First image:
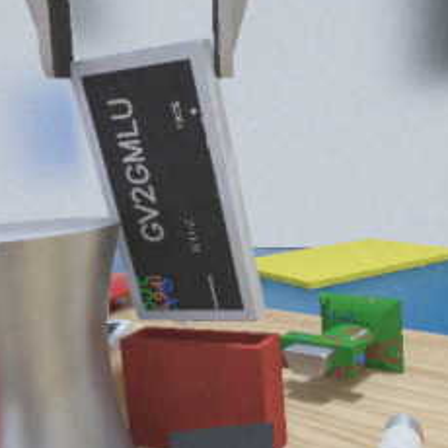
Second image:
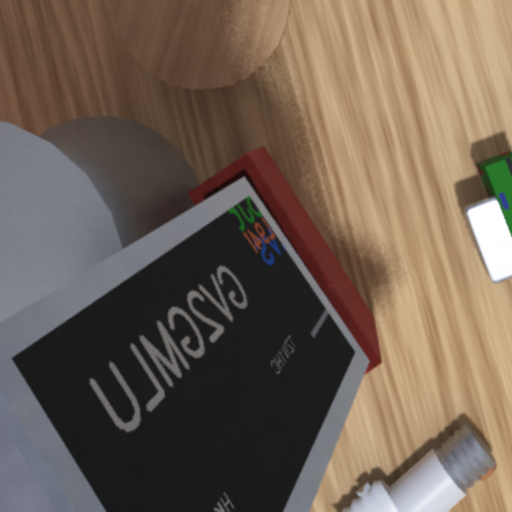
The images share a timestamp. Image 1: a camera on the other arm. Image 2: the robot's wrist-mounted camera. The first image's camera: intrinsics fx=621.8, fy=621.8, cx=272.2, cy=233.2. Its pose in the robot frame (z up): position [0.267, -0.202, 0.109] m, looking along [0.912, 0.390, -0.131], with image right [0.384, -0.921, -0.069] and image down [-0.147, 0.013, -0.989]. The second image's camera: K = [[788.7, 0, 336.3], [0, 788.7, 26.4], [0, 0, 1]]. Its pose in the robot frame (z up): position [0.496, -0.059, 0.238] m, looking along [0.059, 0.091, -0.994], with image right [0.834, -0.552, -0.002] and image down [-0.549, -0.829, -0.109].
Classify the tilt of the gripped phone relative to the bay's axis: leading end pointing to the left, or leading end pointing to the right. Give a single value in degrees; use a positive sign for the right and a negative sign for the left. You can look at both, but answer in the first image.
8
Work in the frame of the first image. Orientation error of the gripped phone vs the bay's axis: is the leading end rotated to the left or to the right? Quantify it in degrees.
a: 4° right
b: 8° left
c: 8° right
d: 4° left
c
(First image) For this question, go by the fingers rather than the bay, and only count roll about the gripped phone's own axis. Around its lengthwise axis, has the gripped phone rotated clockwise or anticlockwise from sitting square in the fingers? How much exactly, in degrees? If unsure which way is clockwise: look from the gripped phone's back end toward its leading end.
21° clockwise
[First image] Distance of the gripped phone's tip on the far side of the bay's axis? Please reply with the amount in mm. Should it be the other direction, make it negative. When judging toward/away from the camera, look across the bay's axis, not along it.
2.6
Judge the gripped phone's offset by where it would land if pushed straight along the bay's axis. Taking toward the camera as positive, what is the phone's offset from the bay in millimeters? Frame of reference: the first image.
-2.6 mm
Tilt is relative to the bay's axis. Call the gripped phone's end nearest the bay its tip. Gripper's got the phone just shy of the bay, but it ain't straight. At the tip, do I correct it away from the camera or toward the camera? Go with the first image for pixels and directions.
Toward
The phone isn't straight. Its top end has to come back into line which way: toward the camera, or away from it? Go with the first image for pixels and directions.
away
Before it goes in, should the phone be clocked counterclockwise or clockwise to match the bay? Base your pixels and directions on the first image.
clockwise
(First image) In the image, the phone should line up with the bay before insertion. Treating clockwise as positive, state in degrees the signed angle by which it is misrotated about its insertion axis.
-2°
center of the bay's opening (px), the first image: (198, 335)
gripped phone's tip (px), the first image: (200, 316)
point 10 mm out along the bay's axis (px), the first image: (195, 309)
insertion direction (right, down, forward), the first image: [0.07, 0.99, 0.13]
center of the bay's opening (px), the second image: (283, 277)
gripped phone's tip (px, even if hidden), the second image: (292, 275)
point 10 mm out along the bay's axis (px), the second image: (280, 286)
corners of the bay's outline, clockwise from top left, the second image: (202, 196), (243, 168), (366, 359), (324, 388)
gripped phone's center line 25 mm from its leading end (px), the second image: (259, 315)
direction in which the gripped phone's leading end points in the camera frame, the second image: [0.21, -0.01, 0.98]
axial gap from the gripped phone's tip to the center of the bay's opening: 6.5 mm
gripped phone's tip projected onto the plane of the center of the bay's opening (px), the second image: (294, 270)
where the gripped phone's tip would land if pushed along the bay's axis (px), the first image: (202, 333)
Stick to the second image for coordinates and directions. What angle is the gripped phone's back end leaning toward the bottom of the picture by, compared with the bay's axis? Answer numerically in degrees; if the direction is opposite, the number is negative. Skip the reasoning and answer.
7
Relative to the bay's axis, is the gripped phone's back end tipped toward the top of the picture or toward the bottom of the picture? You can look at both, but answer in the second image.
down
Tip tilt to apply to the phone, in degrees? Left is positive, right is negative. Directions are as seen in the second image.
+12°
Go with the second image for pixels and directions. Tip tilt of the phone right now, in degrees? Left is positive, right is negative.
-12°
